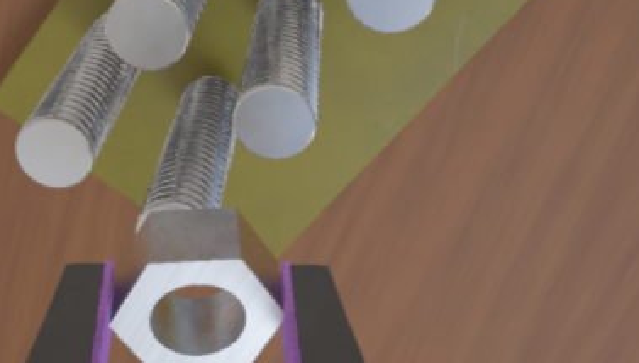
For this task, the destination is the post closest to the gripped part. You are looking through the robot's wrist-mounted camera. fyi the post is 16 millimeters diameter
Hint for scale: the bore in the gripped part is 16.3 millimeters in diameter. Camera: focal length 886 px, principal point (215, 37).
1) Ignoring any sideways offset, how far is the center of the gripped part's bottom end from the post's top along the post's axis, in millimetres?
14.0 mm

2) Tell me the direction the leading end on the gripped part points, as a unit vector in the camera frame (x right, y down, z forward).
[-0.05, -0.46, 0.89]

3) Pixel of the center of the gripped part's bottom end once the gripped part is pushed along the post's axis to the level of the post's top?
(206, 220)

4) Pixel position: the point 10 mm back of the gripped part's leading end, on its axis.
(197, 305)

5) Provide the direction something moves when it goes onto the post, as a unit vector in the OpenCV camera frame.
[0.13, -0.38, 0.92]

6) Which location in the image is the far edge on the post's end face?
(166, 265)

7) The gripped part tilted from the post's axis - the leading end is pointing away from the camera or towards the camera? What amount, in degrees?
Towards, 3 degrees

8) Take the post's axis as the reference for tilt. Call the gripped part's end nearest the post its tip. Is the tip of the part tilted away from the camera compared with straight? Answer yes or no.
no

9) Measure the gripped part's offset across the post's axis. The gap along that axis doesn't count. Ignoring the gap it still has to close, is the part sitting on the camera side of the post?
Yes

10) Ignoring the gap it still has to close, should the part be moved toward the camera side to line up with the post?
No

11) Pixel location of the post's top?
(173, 236)

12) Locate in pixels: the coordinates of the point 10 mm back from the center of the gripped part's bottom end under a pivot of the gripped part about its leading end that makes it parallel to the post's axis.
(187, 300)

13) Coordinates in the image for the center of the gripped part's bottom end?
(195, 264)
